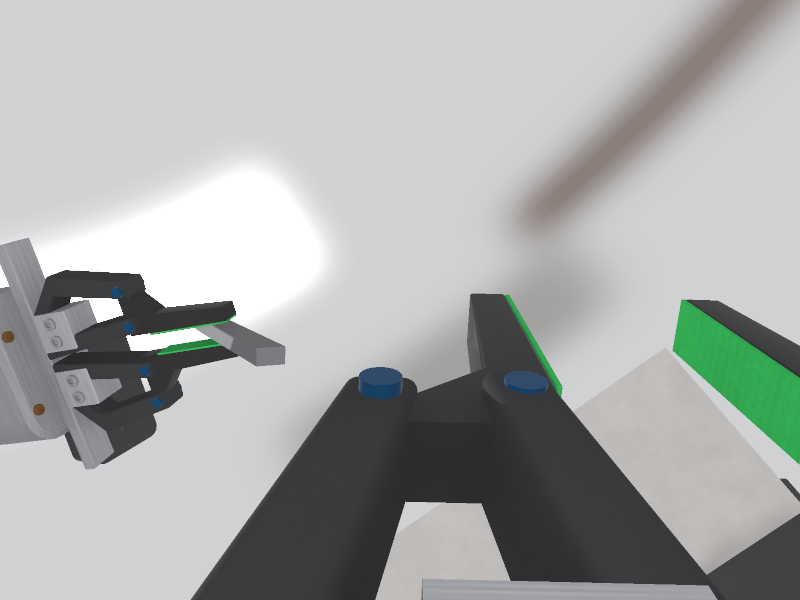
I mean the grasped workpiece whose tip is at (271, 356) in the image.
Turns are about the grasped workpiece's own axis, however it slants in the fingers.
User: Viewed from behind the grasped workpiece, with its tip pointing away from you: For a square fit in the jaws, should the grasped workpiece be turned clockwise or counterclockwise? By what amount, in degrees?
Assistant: Clockwise, 19 deg
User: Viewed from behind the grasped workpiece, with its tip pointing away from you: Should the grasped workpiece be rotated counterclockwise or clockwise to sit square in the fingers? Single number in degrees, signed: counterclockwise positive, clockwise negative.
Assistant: -19
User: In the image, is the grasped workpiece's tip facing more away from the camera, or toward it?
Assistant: Toward
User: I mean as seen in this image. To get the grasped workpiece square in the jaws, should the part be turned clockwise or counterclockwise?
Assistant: Counterclockwise
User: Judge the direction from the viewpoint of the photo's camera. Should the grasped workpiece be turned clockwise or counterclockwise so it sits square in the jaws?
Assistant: Counterclockwise
